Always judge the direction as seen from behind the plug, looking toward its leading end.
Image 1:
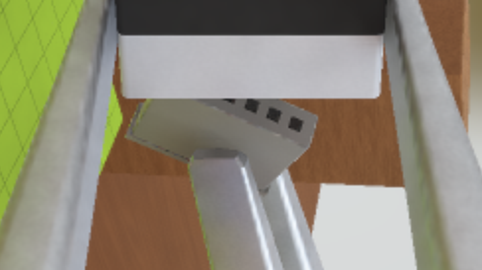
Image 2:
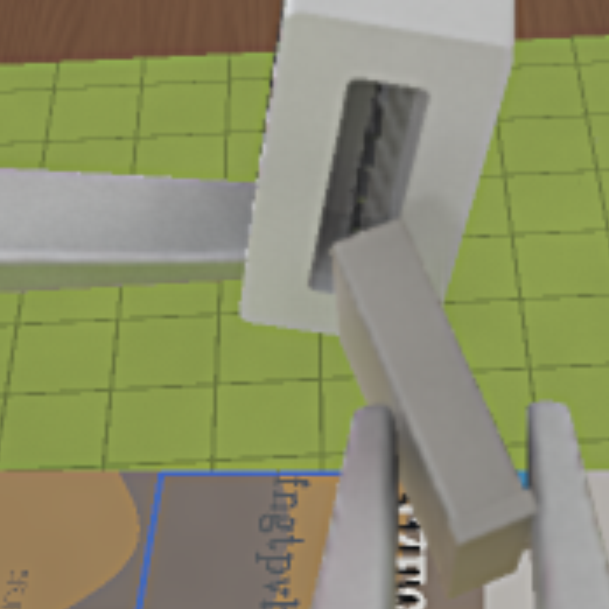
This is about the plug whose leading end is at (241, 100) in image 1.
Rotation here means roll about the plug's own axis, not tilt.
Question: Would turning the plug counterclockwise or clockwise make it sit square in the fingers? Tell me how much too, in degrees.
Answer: counterclockwise, 3 degrees
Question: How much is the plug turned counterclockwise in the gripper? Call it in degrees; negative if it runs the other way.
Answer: -3
